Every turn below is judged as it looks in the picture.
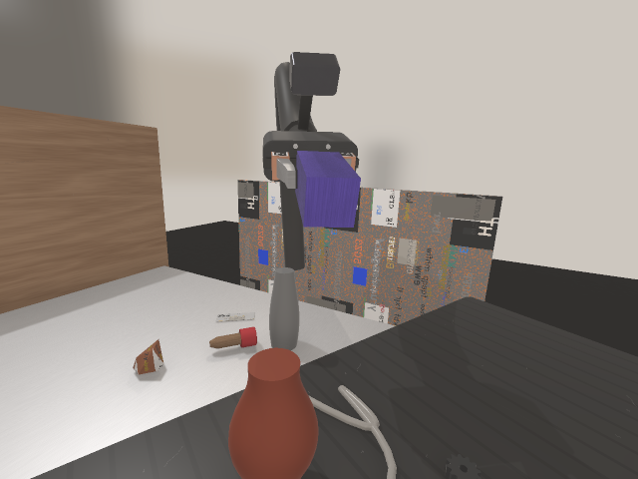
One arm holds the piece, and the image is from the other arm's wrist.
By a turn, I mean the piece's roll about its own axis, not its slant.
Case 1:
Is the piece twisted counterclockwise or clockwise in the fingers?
Clockwise
